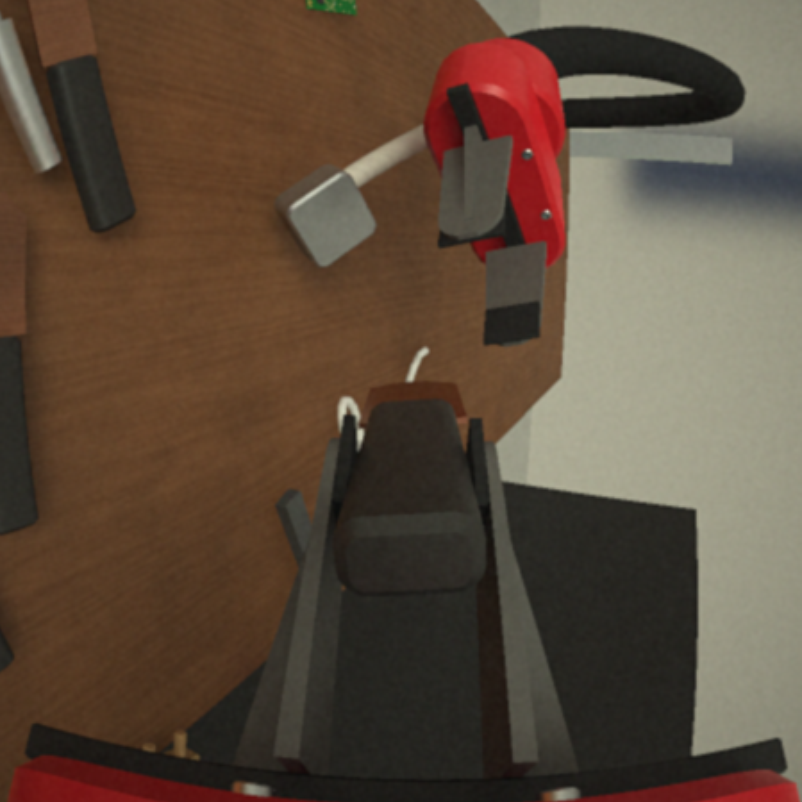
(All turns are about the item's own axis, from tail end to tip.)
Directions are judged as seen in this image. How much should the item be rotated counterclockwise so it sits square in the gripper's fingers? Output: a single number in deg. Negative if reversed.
-5
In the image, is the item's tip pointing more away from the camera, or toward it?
Away
